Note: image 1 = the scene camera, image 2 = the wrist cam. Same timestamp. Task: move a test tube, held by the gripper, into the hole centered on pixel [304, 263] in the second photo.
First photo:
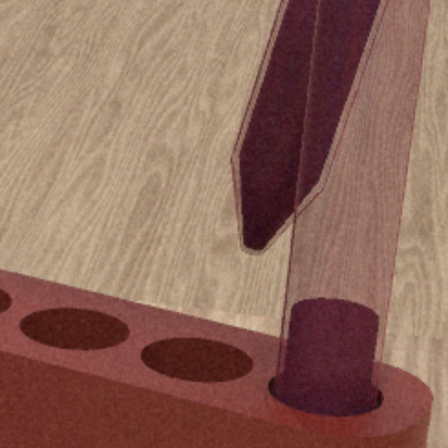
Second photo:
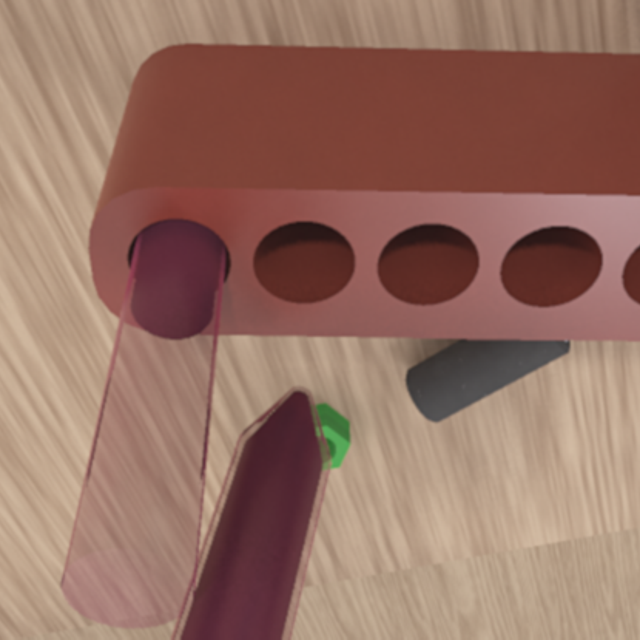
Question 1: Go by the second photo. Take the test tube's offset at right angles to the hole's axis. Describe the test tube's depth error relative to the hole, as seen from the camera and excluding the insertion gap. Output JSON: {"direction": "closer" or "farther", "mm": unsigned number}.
{"direction": "farther", "mm": 17.8}

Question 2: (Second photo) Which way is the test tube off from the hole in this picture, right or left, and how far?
Left, 0.8 mm

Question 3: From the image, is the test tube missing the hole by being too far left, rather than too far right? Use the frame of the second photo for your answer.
Yes

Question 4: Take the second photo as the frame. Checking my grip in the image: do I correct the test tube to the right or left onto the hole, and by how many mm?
Right, 0.8 mm

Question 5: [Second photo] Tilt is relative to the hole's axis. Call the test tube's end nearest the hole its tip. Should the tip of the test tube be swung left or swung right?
It should be swung left.

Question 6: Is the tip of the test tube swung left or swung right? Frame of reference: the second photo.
It's swung right.
